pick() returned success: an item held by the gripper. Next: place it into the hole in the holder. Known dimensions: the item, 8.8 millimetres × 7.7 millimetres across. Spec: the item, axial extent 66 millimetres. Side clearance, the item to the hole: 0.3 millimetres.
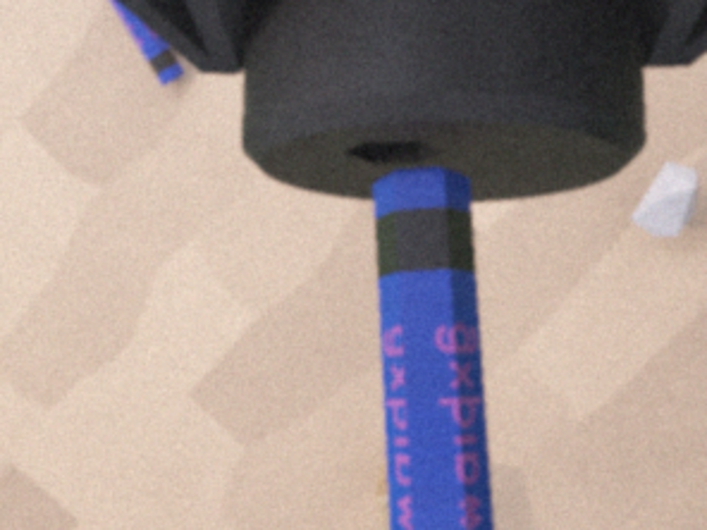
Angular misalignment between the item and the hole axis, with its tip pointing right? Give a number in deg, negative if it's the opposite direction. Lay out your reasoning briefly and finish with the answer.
Tip at x=420, y=176
30 mm back along its center line: x=440, y=518
If it were straight, that would be at x=420, y=518
The difference has a component of 20.9 px right
At about 11.79 px/mm, that's 20.9 / 11.79 = 1.8 mm
Its back end leans asin(1.8 / 30) = 3° that way, so its tip points left
Answer: -3

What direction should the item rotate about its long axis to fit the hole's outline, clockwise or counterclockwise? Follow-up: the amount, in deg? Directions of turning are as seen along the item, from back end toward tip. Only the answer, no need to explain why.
clockwise, 4 degrees

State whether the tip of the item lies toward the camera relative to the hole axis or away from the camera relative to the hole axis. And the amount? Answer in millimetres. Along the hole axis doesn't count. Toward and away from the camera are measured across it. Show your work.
Tip at x=420, y=176, hole at x=394, y=152
Gap along the axis ≈ 2.7 mm
Pushed straight in, it lands at x=420, y=148
Its miss has a component of 4.2 px toward the camera
Scale that way ≈ 2.62 px/mm
Offset = 4.2 / 2.62 = 1.6 mm
Answer: toward, 1.6 mm
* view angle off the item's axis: 77 degrees
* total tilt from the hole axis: 3 degrees
